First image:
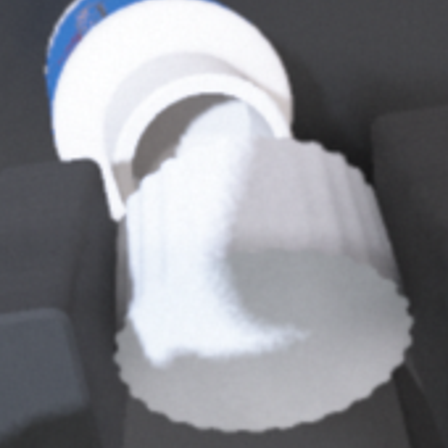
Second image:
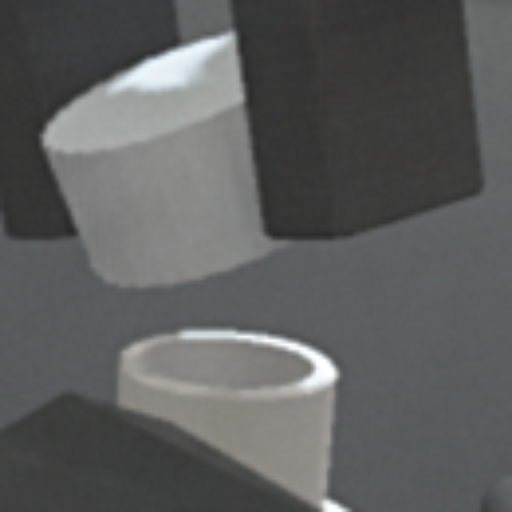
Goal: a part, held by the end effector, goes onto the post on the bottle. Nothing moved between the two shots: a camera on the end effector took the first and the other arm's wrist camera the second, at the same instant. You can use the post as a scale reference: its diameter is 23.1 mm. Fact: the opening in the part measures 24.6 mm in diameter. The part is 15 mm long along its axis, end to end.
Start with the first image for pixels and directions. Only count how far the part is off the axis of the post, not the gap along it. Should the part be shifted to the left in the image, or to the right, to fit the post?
It should be shifted to the left.
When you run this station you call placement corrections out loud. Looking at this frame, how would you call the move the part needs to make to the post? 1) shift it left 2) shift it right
1
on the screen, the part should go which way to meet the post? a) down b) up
b
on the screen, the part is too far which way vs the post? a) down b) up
a
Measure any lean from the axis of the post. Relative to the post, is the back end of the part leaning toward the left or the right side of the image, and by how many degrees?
Toward the left side, 8 degrees
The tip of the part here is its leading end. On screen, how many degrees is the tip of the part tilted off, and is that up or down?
23°, up
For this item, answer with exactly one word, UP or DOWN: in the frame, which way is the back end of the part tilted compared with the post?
DOWN
